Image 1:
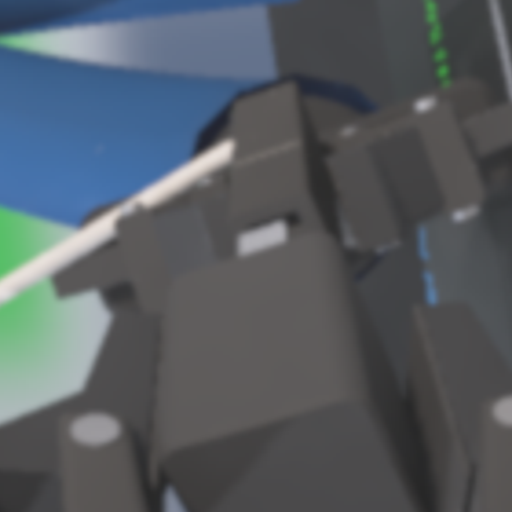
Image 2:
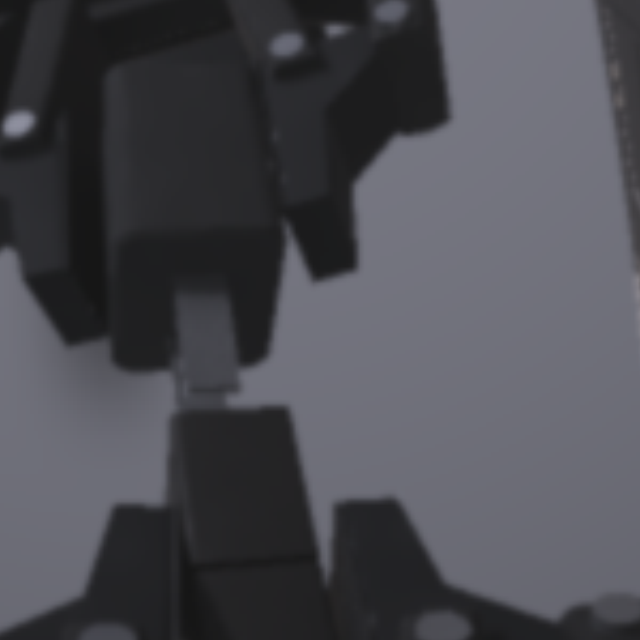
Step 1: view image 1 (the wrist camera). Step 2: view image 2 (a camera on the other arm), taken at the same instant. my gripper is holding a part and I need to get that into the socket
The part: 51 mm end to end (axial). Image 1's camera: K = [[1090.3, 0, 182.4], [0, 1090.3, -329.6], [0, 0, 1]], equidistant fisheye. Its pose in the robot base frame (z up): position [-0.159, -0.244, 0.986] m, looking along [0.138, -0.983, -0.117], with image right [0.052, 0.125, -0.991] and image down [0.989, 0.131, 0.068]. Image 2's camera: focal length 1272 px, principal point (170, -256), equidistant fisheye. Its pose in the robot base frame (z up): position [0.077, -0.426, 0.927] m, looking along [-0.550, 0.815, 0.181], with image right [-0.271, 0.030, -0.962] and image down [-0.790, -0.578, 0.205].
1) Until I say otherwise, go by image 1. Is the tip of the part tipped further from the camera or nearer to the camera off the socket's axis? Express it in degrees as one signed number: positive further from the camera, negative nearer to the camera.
-3
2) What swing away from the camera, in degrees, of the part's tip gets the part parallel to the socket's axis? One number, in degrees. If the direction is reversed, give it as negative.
+3
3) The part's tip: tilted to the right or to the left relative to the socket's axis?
left
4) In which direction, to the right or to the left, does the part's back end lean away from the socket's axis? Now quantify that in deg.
right, 2°
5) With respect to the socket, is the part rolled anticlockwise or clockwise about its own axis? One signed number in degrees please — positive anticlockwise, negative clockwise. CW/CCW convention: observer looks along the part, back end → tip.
0
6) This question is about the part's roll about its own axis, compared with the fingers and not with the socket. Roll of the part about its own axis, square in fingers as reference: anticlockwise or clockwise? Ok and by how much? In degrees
anticlockwise, 21°
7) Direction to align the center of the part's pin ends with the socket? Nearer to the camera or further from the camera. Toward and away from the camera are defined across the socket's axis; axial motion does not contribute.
further
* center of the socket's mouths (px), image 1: (291, 261)
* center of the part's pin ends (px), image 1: (279, 267)
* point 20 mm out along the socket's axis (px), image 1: (295, 331)
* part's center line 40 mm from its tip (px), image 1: (299, 453)
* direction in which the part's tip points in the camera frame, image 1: [0.03, -0.01, 1.00]
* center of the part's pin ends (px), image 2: (209, 423)
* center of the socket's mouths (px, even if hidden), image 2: (224, 463)
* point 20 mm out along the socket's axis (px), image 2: (204, 332)
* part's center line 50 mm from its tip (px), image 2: (176, 139)
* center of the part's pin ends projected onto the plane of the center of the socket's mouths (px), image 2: (218, 486)
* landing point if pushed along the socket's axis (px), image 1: (278, 237)
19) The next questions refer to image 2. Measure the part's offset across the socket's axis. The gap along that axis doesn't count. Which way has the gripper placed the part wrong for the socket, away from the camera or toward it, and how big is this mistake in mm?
Away from the camera, 5 mm.
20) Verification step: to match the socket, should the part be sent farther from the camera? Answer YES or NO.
NO
